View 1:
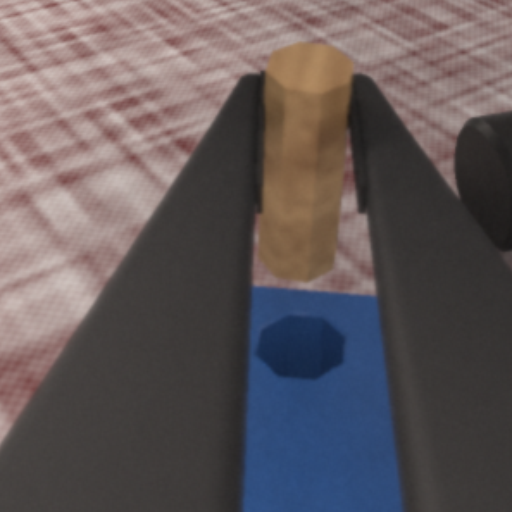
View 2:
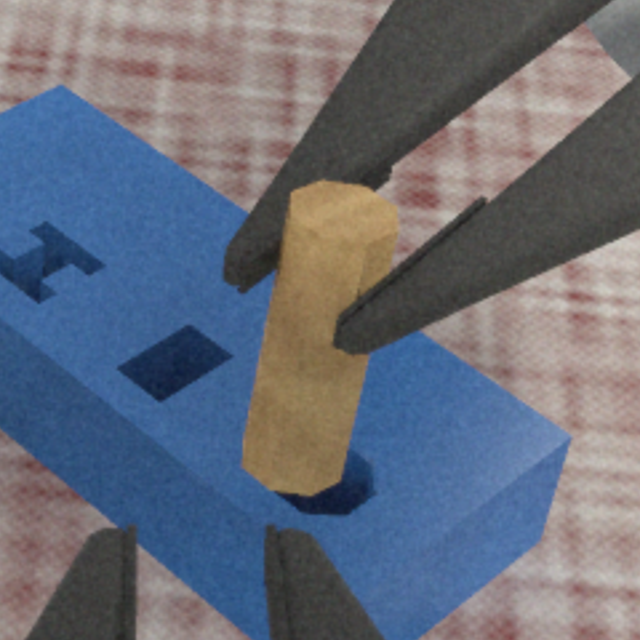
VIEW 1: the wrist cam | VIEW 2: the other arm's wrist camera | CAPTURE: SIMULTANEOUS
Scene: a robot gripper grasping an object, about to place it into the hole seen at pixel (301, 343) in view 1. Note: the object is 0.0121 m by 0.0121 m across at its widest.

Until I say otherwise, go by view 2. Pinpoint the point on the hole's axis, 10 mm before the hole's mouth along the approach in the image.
x=332, y=418
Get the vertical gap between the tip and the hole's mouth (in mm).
10 mm
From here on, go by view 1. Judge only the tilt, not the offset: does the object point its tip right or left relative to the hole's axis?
left
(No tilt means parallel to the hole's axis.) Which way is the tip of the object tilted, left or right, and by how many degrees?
Left, 2 degrees
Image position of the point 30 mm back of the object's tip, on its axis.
x=307, y=101
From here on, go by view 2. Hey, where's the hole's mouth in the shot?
x=321, y=474
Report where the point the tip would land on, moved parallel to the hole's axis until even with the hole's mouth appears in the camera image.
x=281, y=516
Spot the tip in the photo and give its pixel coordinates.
x=291, y=461
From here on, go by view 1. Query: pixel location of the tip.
x=297, y=252
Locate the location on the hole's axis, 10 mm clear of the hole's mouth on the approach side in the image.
x=302, y=292
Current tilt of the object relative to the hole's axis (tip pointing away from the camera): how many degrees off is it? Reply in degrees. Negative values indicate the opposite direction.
+7
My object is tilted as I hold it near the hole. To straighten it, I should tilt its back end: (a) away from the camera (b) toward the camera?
a
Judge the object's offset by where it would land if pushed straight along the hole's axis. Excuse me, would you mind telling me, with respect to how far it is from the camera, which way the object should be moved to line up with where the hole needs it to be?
Nearer the camera
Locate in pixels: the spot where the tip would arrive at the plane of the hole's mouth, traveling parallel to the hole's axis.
x=296, y=302
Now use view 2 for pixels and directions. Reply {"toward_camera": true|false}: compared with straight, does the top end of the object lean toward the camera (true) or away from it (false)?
{"toward_camera": false}
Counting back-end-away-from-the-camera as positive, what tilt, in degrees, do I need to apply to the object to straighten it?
-7 degrees
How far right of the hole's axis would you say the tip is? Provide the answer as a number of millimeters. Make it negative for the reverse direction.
-4
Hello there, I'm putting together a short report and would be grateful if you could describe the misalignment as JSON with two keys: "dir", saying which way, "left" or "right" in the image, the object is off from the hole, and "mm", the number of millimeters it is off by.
{"dir": "left", "mm": 4}
